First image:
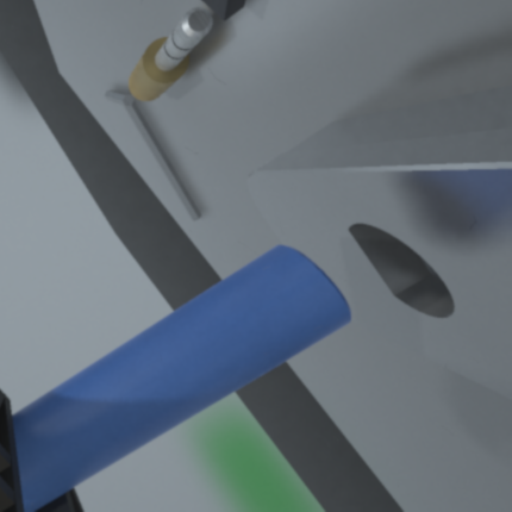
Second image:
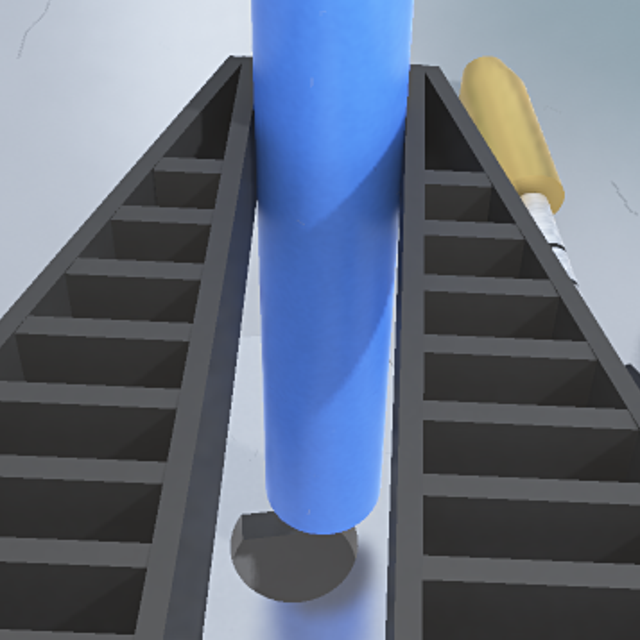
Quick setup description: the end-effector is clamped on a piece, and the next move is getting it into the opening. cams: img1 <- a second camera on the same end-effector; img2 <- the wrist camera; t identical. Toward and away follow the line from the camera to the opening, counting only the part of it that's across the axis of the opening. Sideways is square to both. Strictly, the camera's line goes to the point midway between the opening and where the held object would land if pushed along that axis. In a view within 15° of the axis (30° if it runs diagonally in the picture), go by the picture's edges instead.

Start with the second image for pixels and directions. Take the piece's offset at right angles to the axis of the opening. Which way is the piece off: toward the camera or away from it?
Away from the camera, 2 mm.
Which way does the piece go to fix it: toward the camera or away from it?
Toward the camera, 2 mm.
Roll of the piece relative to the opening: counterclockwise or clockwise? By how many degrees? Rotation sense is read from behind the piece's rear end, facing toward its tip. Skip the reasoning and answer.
clockwise, 10 degrees
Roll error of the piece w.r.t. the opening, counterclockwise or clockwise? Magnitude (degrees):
clockwise, 10 degrees
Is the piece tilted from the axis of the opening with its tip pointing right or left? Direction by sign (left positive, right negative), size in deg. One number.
0
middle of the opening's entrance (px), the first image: [395, 269]
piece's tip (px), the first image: [313, 281]
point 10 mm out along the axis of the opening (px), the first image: [329, 308]
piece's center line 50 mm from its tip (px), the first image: [34, 453]
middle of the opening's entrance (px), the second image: [294, 543]
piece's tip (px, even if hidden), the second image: [323, 486]
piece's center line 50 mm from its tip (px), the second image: [328, 192]
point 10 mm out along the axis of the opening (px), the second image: [294, 498]
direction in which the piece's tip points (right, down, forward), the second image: [-0.05, 0.74, 0.67]
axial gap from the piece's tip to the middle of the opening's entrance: 0.009 m
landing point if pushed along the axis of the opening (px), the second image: [322, 526]
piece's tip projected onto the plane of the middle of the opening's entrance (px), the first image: [371, 245]
